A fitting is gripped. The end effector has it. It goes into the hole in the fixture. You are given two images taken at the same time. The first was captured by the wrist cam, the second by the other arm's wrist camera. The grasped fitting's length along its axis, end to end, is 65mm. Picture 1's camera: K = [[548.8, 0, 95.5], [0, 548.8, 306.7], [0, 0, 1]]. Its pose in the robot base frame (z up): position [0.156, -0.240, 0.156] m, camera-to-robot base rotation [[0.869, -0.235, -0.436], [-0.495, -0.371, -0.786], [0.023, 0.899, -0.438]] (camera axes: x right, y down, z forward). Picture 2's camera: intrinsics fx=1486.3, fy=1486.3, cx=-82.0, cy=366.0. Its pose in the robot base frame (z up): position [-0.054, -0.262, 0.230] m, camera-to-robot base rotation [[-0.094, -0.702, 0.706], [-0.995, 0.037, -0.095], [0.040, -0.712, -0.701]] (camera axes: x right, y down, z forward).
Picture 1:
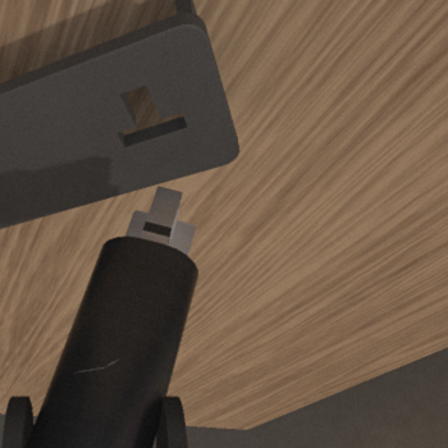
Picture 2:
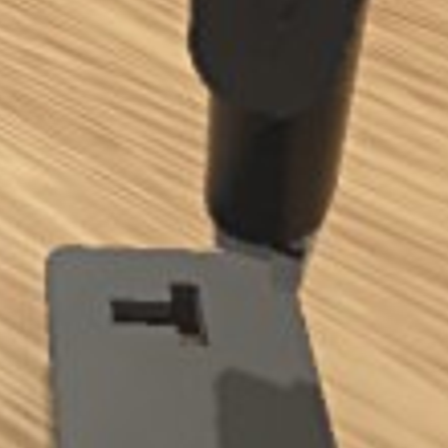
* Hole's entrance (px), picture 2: (157, 313)
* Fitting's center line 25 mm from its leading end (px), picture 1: (137, 299)
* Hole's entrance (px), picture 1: (144, 114)
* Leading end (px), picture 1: (166, 210)
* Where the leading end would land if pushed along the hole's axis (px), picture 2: (244, 319)
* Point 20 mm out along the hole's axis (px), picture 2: (177, 219)
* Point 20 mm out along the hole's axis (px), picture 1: (150, 187)
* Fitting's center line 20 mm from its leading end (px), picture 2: (272, 170)
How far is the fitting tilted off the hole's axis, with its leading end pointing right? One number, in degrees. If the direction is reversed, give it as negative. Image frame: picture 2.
+5
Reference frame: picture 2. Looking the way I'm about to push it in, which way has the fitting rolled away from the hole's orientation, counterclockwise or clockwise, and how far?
Clockwise, 24°.
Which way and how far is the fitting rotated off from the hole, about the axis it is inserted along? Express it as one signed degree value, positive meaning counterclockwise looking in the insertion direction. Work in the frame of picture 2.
-24°
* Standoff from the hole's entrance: 15.9 mm
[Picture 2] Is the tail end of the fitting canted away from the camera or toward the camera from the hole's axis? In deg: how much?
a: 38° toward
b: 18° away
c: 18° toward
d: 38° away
c
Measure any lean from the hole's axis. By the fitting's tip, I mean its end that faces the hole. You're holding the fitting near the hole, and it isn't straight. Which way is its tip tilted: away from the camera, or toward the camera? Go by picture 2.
away
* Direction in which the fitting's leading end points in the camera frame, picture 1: [0.30, -0.83, 0.46]
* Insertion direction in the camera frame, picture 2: [-0.04, 0.71, 0.70]
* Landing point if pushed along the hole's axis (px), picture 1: (161, 156)
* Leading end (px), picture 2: (264, 245)
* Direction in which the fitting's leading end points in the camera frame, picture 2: [0.14, 0.48, 0.86]
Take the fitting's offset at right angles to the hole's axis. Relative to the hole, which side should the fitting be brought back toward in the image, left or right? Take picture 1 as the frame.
Left
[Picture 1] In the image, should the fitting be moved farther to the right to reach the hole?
No
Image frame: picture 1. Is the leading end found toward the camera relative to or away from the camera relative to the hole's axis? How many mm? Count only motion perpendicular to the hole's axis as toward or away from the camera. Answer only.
14.2 mm away
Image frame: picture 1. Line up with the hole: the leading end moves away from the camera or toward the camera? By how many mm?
14.2 mm toward
